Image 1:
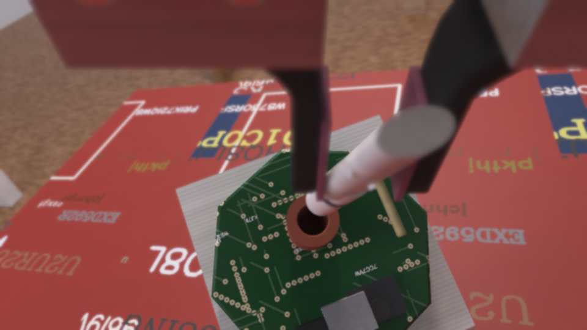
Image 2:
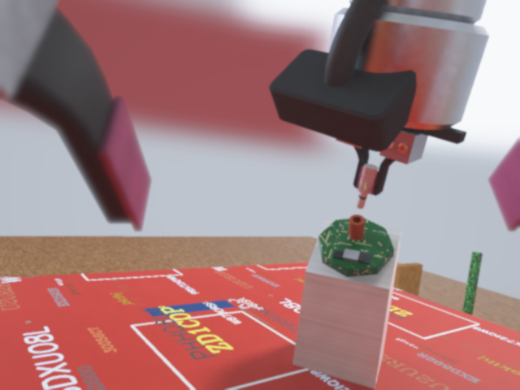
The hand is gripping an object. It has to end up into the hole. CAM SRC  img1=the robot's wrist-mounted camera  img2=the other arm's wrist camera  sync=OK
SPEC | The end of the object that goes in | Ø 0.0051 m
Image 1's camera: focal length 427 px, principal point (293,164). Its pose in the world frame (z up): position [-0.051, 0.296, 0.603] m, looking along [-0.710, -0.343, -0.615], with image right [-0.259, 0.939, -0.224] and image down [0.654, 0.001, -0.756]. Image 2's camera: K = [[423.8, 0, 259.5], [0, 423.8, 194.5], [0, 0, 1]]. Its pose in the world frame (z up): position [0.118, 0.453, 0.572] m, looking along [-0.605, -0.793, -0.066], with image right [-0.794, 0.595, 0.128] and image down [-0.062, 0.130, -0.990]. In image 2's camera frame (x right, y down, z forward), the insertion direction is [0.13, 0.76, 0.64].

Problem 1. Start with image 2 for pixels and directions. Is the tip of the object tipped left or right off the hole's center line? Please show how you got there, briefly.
Tip at (360,206)
30 mm back along its center line: (369,171)
If it were straight, that would be at (361,168)
The difference has a component of 8.5 px right
At about 1.74 px/mm, that's 8.5 / 1.74 = 4.9 mm
Its back end leans asin(4.9 / 30) = 9° that way, so its tip points left
Answer: Left
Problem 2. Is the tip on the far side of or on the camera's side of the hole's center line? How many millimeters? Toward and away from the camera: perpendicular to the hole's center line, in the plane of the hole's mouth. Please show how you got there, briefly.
Tip at (360,206), hole at (356,219)
Gap along the axis ≈ 10.8 mm
Pushed straight in, it lands at (359,218)
Its miss has a component of 1.3 px away from the camera
Scale that way ≈ 1.05 px/mm
Offset = 1.3 / 1.05 = 1.2 mm
Answer: Far side, 1.2 mm
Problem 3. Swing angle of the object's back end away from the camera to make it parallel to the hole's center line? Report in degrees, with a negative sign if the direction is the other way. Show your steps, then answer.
If it were straight, the object would be seen about 48° from end-on
It's seen about 44° from end-on
Its back end leans 48 - 44 = 4° towards the camera, so its tip points away from the camera
Answer: 4
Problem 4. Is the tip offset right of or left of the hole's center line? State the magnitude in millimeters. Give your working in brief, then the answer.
Tip at (360,206), hole at (356,219)
Gap along the axis ≈ 10.8 mm
Pushed straight in, it lands at (359,218)
Its miss has a component of 2.7 px right
Scale that way ≈ 1.56 px/mm
Offset = 2.7 / 1.56 = 1.7 mm
Answer: Right, 1.7 mm
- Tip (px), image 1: (321,200)
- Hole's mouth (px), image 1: (312,219)
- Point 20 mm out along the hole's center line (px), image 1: (319,203)
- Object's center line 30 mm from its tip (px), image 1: (396,145)
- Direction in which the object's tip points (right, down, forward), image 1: [-0.18, 0.25, 0.95]
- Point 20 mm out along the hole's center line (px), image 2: (357,196)
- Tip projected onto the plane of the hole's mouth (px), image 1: (317,209)
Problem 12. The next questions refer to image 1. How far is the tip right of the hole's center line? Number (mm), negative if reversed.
0.9
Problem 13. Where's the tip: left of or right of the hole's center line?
Right
